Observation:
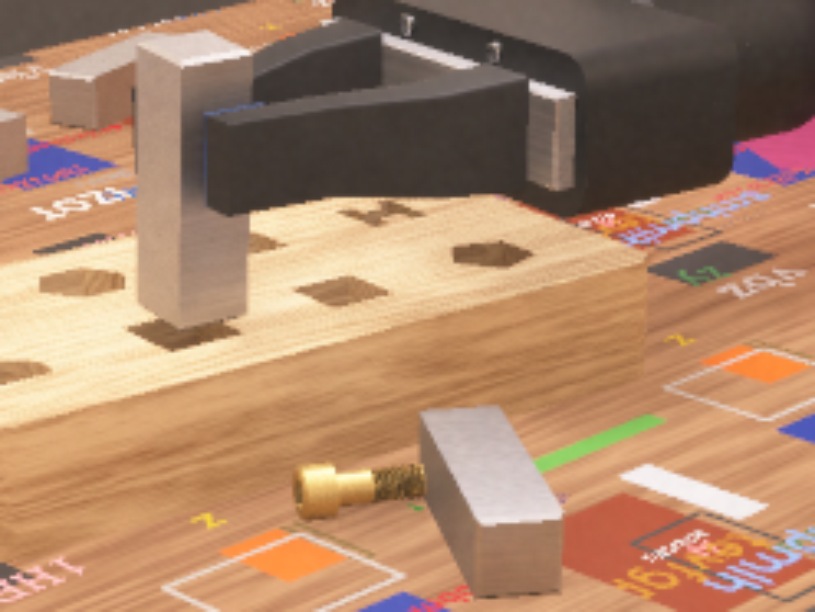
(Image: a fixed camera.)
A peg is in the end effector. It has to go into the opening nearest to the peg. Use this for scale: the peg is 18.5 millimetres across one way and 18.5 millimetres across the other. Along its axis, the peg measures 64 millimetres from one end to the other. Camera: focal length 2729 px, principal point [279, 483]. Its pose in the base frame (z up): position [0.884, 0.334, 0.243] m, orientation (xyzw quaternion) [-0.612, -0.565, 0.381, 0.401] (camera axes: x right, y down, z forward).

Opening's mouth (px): [183, 330]
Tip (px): [191, 312]
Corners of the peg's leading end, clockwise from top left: [143, 307], [202, 294], [240, 317], [180, 331]
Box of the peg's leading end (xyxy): [143, 294, 240, 331]
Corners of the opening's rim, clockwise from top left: [121, 328], [195, 310], [245, 333], [170, 352]
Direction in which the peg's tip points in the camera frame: [-0.02, 0.90, 0.44]
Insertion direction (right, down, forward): [0.01, 0.92, 0.39]
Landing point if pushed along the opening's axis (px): [192, 328]
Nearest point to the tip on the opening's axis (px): [182, 314]
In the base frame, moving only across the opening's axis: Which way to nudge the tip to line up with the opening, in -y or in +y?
-y
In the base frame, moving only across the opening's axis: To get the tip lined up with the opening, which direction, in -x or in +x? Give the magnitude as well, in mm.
Hard to tell from this view: somewhere between 5.0 mm -x and 5.0 mm +x. I'd look again from closer, or from another side.
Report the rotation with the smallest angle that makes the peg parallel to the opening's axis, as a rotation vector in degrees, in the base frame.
[2, -3, 0]
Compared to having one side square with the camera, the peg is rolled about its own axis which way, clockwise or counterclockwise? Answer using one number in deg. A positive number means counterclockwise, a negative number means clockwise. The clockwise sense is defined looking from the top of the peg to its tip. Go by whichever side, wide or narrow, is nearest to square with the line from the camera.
32
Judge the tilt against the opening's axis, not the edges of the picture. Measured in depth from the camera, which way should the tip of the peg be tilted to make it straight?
Toward the camera
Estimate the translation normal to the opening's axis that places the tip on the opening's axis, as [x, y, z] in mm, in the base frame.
[1.2, -2.1, 0.0]
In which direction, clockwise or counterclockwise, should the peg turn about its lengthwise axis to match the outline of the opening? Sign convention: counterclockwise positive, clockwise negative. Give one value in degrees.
2
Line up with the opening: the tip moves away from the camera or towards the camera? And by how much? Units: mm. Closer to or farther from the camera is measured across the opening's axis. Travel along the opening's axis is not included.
Can't tell exactly from this view: probably between 9.0 mm towards and 1.0 mm away. I'd look again from closer, or from another side.
